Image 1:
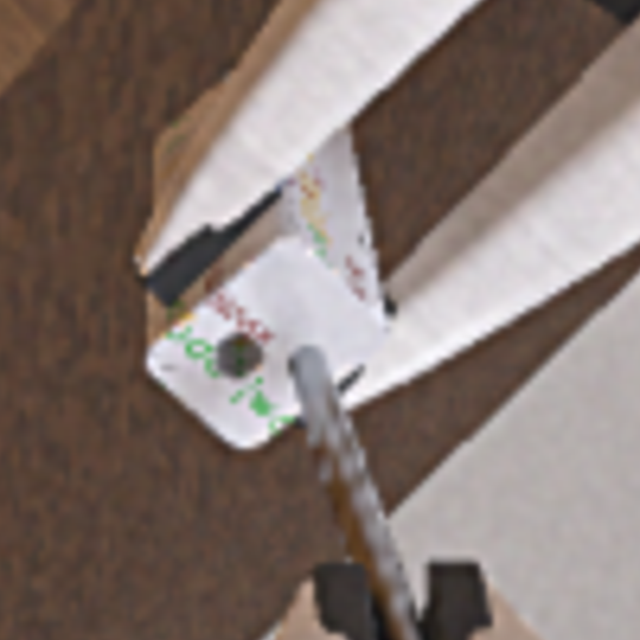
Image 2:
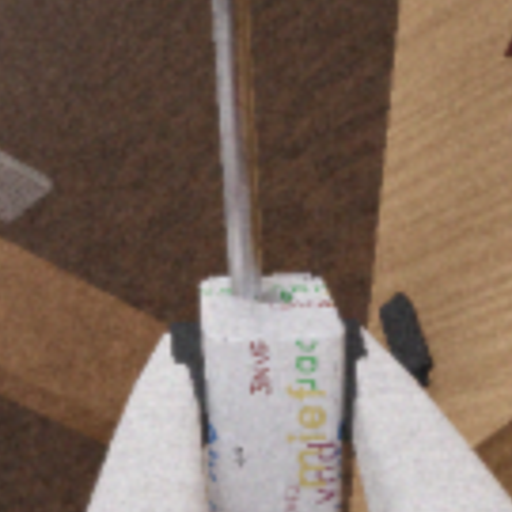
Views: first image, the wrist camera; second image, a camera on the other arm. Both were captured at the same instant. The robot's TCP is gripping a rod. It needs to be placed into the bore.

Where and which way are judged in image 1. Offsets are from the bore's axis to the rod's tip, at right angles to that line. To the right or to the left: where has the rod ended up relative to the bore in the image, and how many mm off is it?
To the right, 9 mm
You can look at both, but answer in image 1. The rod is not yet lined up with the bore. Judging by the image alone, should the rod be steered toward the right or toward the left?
Toward the left
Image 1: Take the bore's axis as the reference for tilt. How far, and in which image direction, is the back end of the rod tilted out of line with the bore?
6° to the right
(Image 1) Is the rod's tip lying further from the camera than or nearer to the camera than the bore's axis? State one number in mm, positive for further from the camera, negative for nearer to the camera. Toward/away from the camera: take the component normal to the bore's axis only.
0
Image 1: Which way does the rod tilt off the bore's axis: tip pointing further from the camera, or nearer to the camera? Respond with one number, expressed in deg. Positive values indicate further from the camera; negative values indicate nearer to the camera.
2
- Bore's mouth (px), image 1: (238, 356)
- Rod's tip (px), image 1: (307, 363)
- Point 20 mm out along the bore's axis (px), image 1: (241, 434)
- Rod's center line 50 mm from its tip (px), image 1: (379, 573)
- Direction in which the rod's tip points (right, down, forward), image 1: [-0.05, -0.49, 0.87]
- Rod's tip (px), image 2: (246, 291)
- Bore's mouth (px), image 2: (274, 296)
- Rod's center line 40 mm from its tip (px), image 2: (234, 61)
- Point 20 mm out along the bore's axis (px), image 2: (274, 187)
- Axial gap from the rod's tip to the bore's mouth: 4 mm
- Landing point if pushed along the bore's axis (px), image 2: (246, 313)
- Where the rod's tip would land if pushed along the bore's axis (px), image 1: (305, 348)
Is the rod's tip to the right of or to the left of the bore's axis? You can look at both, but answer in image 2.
Left
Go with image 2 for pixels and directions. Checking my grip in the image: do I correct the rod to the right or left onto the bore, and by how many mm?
Right, 5 mm
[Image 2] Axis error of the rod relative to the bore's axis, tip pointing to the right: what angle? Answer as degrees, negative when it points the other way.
2
